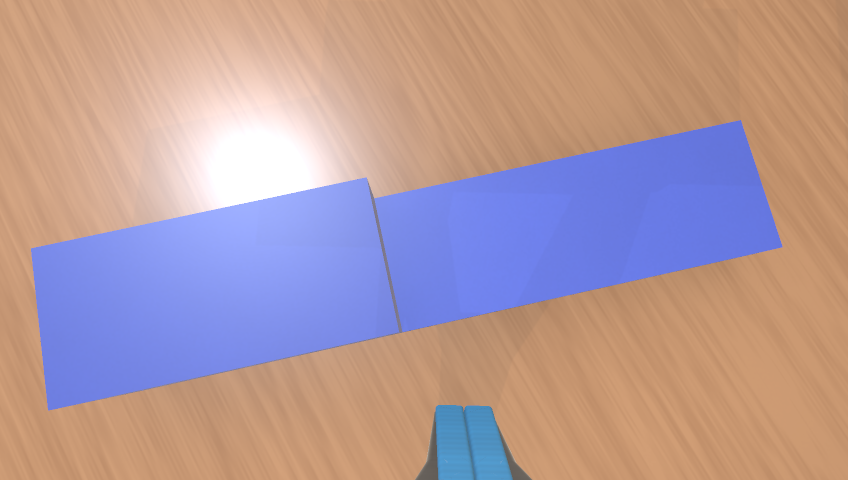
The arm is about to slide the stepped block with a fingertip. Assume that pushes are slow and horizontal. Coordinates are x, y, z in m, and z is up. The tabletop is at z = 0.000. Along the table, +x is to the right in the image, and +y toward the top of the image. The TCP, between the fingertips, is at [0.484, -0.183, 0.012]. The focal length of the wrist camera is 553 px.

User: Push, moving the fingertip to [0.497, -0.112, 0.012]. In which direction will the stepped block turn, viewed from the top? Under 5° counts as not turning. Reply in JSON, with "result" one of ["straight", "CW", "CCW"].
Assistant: {"result": "CCW"}

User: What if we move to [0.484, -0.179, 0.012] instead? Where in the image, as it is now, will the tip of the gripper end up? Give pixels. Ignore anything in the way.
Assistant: [462, 425]
